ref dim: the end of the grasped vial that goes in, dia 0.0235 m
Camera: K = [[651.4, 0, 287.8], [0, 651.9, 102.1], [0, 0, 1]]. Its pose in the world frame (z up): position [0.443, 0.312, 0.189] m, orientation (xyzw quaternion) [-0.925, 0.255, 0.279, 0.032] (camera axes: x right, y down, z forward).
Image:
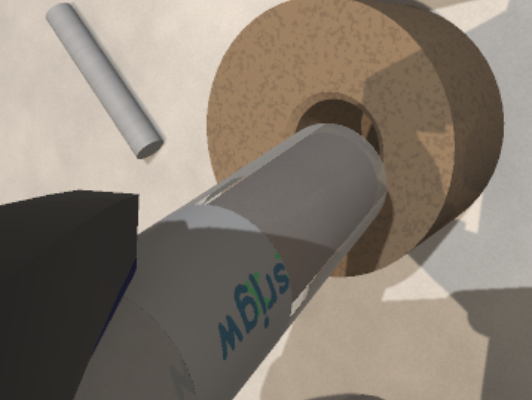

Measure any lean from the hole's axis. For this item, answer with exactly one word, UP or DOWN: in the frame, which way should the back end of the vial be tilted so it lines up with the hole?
UP
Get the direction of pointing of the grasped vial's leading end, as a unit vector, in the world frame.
[-0.05, 0.18, -0.98]
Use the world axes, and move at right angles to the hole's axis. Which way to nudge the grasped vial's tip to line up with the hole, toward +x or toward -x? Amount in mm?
-x, 12 mm
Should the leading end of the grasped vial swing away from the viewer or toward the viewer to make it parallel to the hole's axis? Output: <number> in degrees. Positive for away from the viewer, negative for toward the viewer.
-5
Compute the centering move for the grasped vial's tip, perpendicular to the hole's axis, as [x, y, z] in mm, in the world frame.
[-12.5, 8.8, 0.0]
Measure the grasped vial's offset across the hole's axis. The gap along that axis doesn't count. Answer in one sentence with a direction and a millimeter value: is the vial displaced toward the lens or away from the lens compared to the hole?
It is displaced 14 mm toward the lens.
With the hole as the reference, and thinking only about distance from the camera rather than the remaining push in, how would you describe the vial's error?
Closer to the camera than the target
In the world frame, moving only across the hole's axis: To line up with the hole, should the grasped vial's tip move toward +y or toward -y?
+y
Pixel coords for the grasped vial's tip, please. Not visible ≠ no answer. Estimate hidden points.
(333, 177)
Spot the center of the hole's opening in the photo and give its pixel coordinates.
(331, 148)
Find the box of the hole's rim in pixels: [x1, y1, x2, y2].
[290, 100, 375, 196]
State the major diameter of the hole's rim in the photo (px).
98 px
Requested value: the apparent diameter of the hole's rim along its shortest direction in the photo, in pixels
84 px
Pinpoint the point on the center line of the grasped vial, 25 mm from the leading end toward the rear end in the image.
(282, 222)
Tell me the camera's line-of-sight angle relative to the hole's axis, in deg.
30°
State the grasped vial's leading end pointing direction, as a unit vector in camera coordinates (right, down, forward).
[0.41, -0.22, 0.89]
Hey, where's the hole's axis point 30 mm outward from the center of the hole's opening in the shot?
(264, 168)
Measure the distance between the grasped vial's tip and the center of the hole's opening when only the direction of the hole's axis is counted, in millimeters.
27 mm
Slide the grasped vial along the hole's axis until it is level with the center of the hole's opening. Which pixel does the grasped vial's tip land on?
(386, 156)
